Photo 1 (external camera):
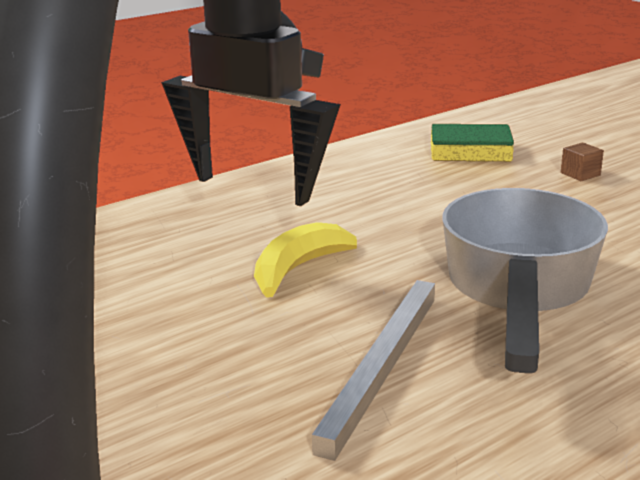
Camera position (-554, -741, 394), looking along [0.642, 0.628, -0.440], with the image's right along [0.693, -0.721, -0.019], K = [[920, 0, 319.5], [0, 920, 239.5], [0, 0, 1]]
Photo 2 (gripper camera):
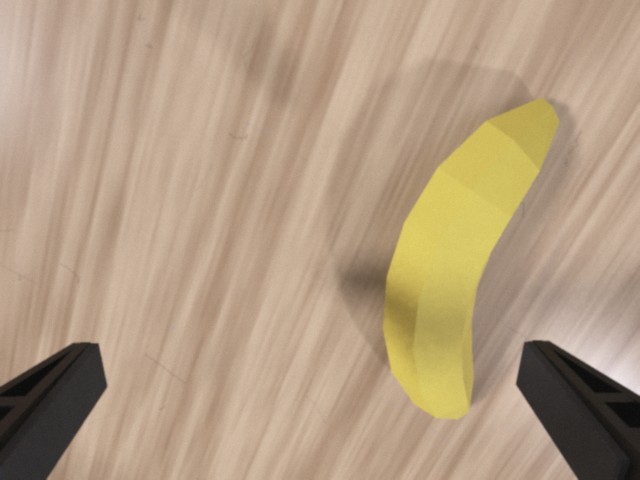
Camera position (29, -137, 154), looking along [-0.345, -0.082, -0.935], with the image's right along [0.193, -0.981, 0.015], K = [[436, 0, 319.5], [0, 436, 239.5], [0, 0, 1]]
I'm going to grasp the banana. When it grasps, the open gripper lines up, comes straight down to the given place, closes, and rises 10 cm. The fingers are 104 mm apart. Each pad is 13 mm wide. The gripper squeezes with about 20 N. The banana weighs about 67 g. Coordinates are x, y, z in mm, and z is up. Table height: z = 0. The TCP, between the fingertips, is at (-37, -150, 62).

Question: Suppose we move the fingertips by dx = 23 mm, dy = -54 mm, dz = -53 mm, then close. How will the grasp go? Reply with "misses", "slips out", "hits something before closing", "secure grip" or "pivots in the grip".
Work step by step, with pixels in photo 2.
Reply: Open fingertips: (327, 242) and (618, 241)
Their height above the table: 10 mm
Way in: clear.
The fingers overlap it by 19 mm from their tips.
Width at the pads: 40 mm
Once gripped, the pads press on it about 10° from head-on.
Weight: about 67 g
Center of mass: (448, 282), 16 mm horizontally from the middle of where it's gripped
The pads can hold that.
Answer: secure grip

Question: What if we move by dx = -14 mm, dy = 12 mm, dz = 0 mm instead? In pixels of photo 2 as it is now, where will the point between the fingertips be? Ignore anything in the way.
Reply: (257, 400)

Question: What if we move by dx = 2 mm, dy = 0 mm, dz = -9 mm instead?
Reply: (314, 337)

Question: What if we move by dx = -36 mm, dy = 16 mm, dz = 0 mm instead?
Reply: (230, 460)

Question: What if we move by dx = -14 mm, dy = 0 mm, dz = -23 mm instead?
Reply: (304, 356)

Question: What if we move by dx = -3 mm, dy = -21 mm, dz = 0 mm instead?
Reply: (392, 386)

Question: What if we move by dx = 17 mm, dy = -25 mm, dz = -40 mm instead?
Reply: (398, 257)

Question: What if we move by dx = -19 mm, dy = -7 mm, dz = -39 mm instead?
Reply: (323, 342)
